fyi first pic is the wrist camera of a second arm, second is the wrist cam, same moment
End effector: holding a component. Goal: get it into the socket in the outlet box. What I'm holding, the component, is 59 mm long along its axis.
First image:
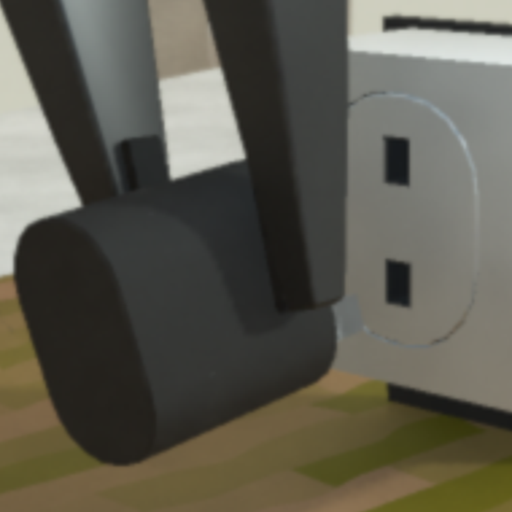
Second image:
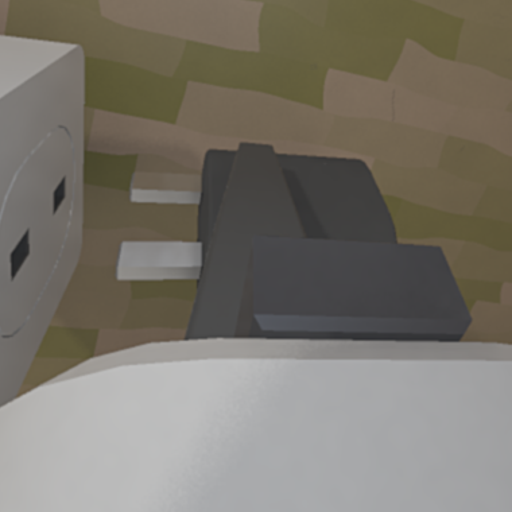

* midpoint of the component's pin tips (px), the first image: (339, 250)
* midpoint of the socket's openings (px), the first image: (397, 223)
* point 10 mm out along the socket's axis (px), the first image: (362, 232)
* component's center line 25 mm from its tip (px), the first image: (238, 287)
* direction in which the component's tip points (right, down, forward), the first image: [0.62, -0.41, 0.67]
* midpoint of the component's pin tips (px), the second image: (124, 220)
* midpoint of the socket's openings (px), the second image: (41, 221)
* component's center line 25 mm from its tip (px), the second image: (236, 222)
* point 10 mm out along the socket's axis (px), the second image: (92, 223)
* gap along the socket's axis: 16 mm
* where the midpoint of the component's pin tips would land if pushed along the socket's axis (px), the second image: (45, 216)
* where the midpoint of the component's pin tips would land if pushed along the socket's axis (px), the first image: (397, 234)
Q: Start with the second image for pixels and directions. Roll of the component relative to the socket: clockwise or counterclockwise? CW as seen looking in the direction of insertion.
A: counterclockwise
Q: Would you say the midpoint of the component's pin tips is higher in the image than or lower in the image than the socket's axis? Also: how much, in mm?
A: 1 mm higher
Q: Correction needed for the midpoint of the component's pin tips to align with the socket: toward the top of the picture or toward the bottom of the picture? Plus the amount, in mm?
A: 1 mm down
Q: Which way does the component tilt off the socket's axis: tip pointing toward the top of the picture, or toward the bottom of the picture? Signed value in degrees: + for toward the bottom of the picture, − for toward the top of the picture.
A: 1
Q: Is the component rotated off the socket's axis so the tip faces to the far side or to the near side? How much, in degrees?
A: 4° to the near side
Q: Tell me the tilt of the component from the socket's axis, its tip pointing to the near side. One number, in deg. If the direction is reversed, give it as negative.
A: 4
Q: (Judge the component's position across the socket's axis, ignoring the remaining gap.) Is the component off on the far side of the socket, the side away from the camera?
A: Yes
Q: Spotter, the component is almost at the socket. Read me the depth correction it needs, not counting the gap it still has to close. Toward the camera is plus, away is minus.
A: +2 mm
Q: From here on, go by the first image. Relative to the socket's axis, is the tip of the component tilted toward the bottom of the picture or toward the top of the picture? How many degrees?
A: 3° up
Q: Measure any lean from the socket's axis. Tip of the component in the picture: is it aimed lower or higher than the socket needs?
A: higher
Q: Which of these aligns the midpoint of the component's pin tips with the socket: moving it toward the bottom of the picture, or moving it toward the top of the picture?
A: up
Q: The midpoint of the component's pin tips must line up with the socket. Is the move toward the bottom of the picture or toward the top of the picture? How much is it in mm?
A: 2 mm up
